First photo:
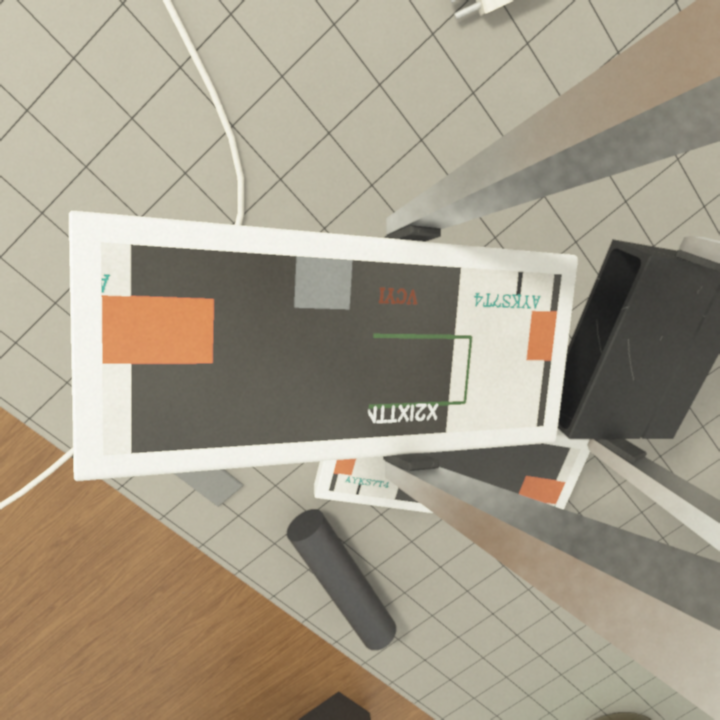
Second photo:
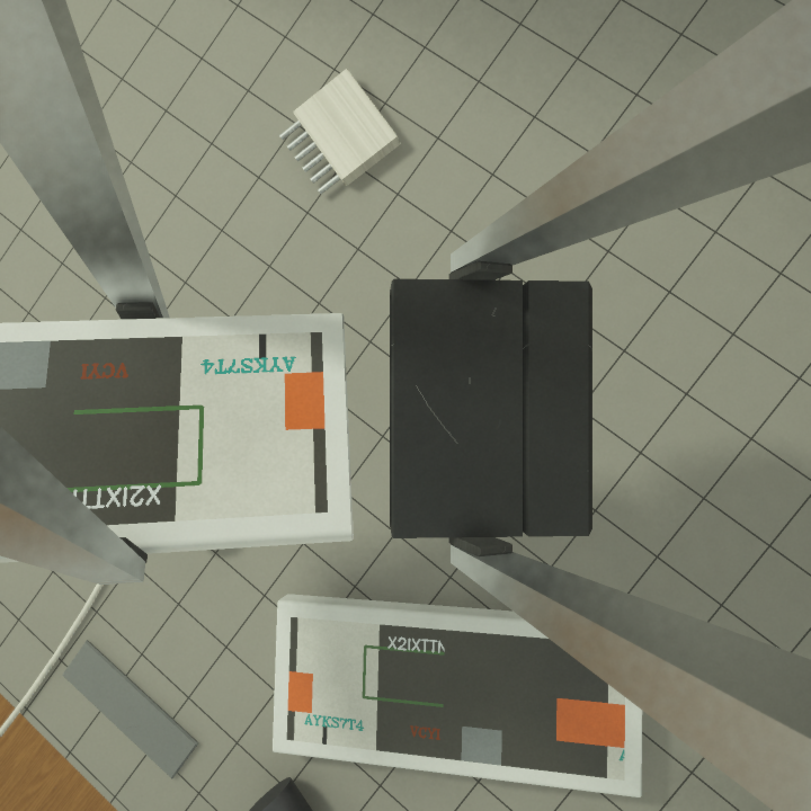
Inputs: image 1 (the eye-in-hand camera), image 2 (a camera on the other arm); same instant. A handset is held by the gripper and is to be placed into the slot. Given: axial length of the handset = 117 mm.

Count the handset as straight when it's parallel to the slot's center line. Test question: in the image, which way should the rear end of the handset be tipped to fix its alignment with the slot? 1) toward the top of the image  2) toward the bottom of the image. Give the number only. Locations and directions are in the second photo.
1
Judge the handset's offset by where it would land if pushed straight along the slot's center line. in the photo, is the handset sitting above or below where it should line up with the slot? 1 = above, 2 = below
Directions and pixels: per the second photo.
2
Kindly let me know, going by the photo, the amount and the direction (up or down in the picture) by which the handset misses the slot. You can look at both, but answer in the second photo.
Down, 3 mm
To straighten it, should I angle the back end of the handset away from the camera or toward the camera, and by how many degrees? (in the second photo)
Away from the camera, 2 degrees
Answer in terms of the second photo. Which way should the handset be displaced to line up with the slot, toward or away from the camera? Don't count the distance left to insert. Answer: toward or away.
toward
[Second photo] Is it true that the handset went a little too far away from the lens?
Yes
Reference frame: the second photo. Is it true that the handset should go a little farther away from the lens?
No
